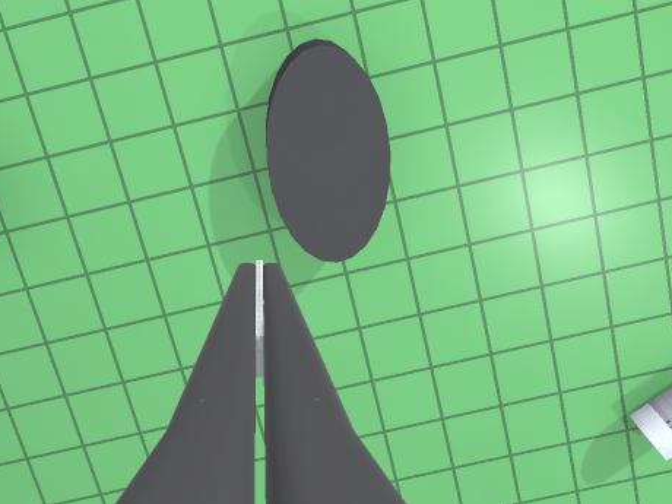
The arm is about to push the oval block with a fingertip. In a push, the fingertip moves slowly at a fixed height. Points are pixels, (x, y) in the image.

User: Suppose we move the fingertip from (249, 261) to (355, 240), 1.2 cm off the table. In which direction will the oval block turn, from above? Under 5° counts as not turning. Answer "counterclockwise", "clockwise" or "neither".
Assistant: counterclockwise
